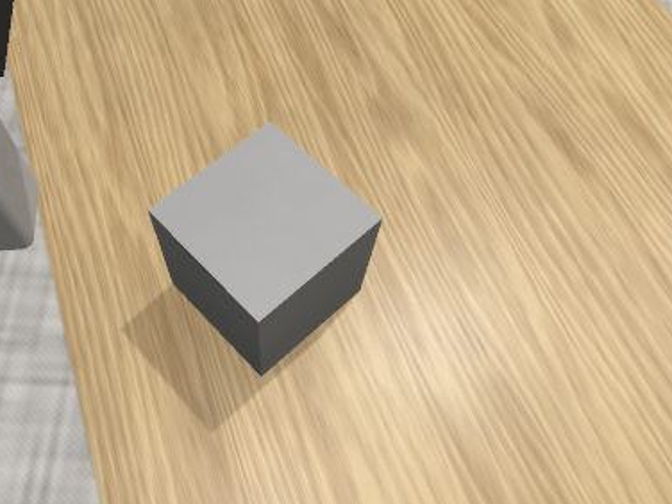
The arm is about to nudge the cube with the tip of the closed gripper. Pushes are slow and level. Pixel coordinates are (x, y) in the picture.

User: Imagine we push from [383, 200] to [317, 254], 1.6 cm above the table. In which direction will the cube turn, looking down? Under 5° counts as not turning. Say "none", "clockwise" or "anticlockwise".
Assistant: clockwise
